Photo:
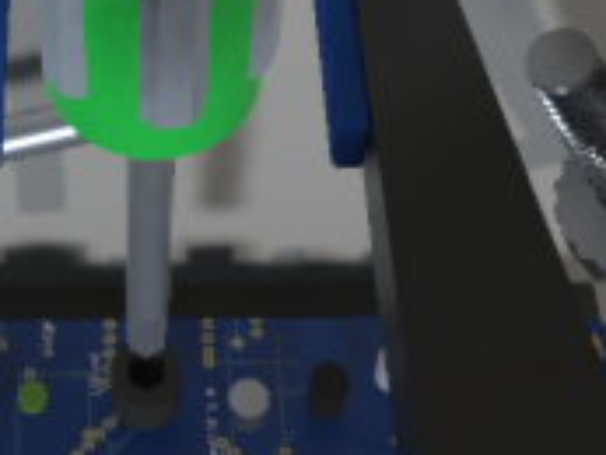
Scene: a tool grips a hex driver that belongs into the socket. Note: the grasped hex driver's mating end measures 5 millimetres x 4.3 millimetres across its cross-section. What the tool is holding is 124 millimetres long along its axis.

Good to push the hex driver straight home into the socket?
Yes. It's lined up and straight, so slide it straight in.
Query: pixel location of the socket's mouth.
(146, 370)
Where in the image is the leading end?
(146, 339)
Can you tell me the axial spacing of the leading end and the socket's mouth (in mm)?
8.9
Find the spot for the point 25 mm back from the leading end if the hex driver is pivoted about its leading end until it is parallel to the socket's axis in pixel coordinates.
(148, 237)
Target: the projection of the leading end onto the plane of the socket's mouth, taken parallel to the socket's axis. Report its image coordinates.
(145, 371)
